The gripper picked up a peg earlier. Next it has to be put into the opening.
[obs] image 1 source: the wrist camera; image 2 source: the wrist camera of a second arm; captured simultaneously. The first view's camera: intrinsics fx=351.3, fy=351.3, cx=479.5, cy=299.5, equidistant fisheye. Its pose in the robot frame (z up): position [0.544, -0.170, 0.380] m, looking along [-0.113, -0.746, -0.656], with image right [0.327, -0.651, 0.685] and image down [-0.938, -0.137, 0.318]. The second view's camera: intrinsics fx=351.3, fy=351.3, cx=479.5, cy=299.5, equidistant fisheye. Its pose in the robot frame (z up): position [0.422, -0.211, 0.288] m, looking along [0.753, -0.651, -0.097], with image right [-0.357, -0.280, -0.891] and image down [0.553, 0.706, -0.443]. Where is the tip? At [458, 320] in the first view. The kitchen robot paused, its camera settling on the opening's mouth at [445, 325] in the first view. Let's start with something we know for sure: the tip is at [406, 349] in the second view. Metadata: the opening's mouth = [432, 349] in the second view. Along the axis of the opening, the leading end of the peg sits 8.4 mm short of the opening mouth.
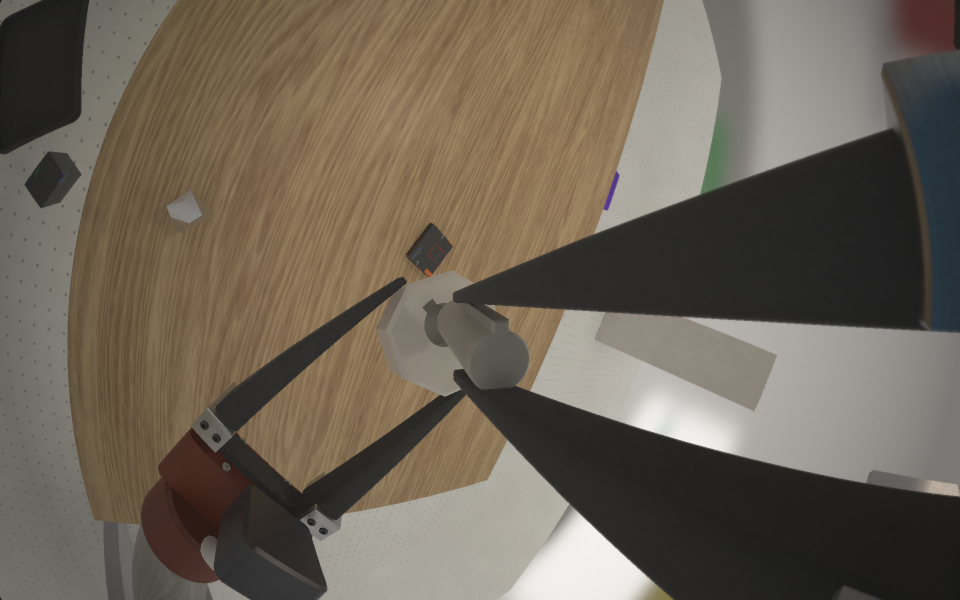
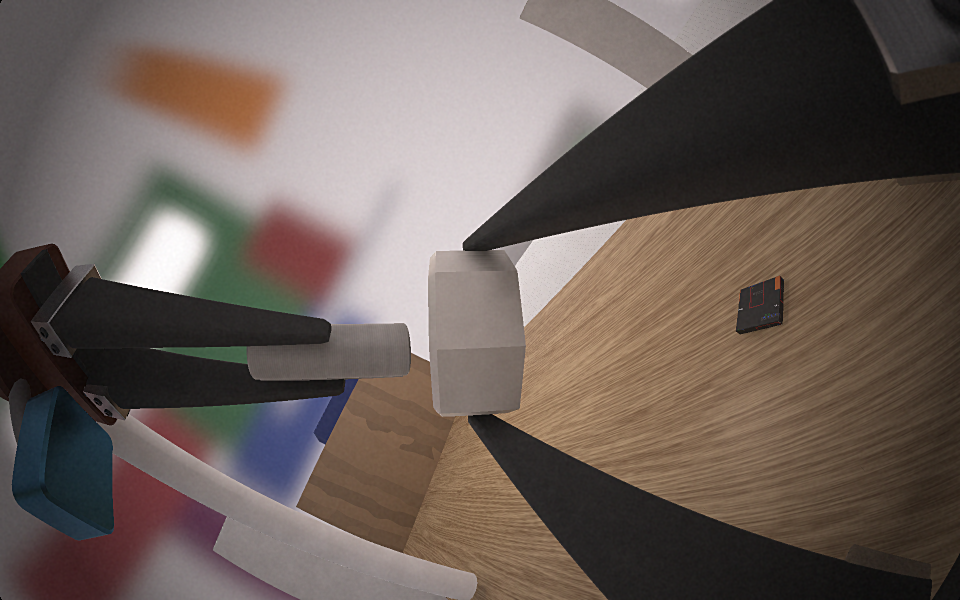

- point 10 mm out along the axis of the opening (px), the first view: [455, 325]
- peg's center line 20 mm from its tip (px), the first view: [471, 334]
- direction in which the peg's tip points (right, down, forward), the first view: [-0.27, -0.16, 0.95]
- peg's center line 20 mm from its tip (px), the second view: [342, 351]
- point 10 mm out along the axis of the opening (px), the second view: [400, 350]
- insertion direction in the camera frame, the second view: [0.99, -0.03, 0.10]
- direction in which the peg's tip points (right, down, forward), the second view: [0.93, 0.00, 0.38]
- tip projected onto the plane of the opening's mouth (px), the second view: [433, 348]
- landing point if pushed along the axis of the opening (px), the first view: [449, 320]
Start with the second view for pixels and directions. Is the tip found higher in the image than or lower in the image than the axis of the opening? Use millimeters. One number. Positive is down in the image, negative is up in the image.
-0.3
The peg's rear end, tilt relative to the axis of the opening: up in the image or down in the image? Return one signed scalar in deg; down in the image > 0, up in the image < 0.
1
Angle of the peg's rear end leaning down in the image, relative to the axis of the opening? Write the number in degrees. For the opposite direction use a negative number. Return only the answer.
1
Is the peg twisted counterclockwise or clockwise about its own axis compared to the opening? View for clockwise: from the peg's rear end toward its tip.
clockwise
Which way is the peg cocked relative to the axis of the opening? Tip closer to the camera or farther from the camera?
farther
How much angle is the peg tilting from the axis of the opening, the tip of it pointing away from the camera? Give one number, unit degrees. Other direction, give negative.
16
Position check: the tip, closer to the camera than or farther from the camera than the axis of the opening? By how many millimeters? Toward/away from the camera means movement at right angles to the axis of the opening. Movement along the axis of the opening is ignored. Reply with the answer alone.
2.5 mm farther
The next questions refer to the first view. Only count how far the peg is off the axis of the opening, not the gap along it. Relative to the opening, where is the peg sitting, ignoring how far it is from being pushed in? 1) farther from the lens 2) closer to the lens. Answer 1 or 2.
1
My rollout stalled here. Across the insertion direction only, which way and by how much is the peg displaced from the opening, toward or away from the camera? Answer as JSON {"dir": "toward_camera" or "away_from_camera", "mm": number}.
{"dir": "away_from_camera", "mm": 1.7}
